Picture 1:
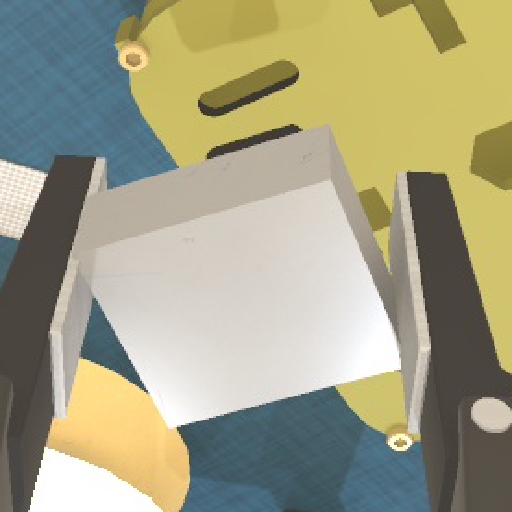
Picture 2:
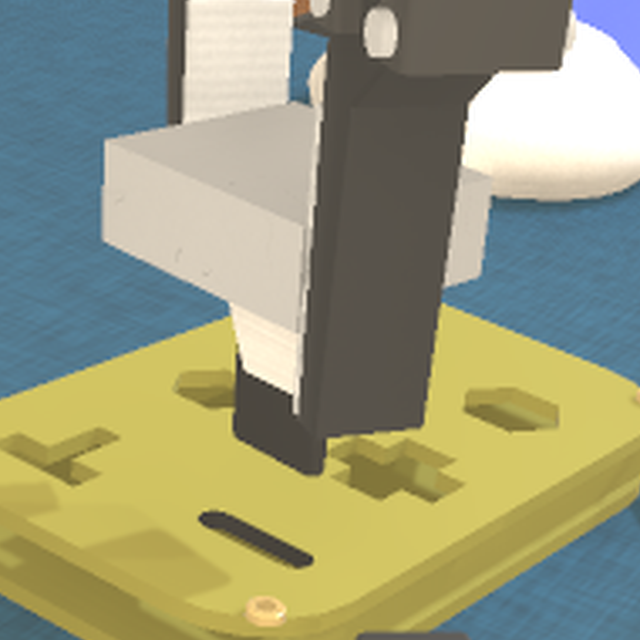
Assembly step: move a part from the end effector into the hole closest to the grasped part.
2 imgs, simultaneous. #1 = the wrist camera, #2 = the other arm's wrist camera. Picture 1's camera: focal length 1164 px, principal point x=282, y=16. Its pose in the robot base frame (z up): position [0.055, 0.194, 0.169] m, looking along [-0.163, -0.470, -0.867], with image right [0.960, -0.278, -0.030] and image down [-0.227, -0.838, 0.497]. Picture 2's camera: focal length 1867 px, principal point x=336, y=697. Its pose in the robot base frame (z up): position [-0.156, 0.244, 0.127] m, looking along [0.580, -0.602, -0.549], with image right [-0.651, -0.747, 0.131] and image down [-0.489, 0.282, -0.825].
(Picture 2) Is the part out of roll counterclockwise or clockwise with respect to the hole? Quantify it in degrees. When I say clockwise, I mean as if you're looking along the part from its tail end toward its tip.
8° clockwise
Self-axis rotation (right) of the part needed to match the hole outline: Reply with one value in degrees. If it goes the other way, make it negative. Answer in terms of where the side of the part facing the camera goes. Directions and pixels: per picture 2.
+8
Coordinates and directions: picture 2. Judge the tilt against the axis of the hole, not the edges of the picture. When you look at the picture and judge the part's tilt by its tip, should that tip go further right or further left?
The tip should go further left.
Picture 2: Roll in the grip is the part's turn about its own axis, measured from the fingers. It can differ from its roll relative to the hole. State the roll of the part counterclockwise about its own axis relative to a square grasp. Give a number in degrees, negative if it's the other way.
+23
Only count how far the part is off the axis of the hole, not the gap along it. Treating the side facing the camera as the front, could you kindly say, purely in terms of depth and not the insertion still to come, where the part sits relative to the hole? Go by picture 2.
Behind it
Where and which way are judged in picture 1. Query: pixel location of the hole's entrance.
x=247, y=89
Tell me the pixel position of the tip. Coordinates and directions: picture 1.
x=254, y=143
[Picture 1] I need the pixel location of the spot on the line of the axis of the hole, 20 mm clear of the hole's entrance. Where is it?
x=240, y=158
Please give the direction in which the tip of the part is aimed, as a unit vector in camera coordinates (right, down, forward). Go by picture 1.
[0.01, -0.46, 0.89]
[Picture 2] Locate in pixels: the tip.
x=277, y=453
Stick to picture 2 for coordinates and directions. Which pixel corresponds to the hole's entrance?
x=255, y=539
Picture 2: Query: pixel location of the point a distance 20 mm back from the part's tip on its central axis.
x=287, y=316
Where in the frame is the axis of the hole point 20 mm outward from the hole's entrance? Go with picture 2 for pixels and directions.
x=271, y=408
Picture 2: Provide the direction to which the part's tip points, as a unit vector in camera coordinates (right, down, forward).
[-0.08, 0.83, 0.55]
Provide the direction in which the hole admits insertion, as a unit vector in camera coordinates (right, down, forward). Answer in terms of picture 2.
[-0.13, 0.83, 0.55]
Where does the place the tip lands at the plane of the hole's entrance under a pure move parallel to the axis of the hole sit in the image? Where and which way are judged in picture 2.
x=267, y=531
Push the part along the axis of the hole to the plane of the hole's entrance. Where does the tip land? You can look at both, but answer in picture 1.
x=258, y=102
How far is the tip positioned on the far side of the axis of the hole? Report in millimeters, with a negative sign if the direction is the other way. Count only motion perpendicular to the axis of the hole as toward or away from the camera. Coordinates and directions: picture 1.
+2.5
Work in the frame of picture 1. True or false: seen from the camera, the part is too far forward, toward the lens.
False
